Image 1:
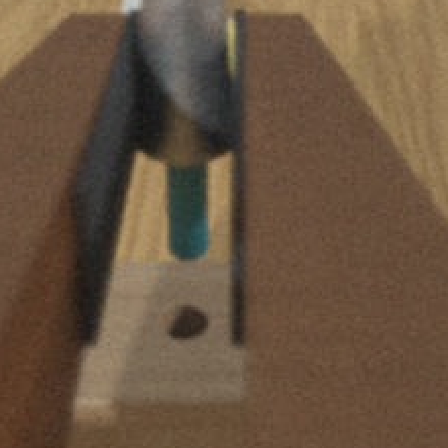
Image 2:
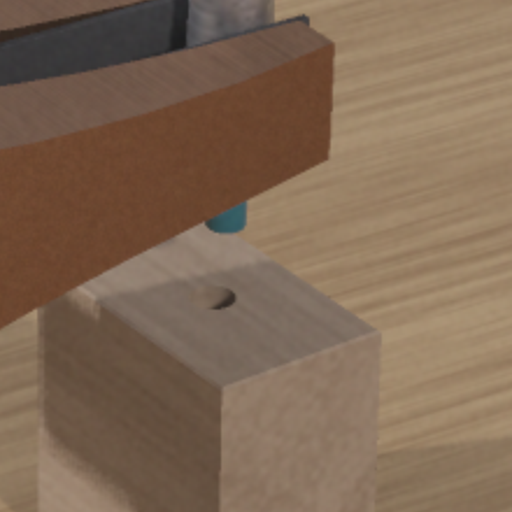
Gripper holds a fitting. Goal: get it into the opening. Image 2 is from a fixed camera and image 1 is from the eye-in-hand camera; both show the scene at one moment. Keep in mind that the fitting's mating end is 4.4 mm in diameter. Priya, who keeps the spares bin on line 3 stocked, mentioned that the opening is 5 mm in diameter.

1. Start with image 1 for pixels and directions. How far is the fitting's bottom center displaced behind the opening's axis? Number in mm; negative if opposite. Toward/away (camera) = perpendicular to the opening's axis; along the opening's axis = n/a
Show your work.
Image 1: bottom at [188, 247], opening at [185, 322]
Image 2: bottom at [225, 224], opening at [212, 297]
Let g be the gap along the axis, d the offset away from image 1's camera, and s the offset to the right in image 1
s ≈ 0.5 mm
In image 1 it looks 7.1 mm out along the axis: 0.74 g + 0.67 d = 7.1
In image 2 it looks 1.2 mm across the axis (right is positive): 0.78 d + 0.63 s = 1.2
Solving: g = 8.6 mm, d = 1.1 mm
Answer: 1.1
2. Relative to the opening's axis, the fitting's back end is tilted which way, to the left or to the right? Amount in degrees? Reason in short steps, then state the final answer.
Bottom at [188, 247]
20 mm back along its center line: [184, 74]
If it were straight, that would be at [186, 76]
The difference has a component of 1.3 px to the left
At about 10.19 px/mm, that's 1.3 / 10.19 = 0.1 mm
Its back end leans asin(0.1 / 20) = 0° that way
Answer: 0 deg
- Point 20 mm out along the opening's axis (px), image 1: [182, 159]
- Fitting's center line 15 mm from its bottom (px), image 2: [229, 95]
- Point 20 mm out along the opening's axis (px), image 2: [215, 128]
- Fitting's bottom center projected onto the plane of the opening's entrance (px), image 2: [224, 296]
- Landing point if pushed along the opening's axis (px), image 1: [189, 314]
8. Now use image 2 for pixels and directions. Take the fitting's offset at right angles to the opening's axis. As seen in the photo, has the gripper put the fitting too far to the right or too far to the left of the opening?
It has put it too far to the right.
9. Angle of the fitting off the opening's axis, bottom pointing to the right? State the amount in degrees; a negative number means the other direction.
-1
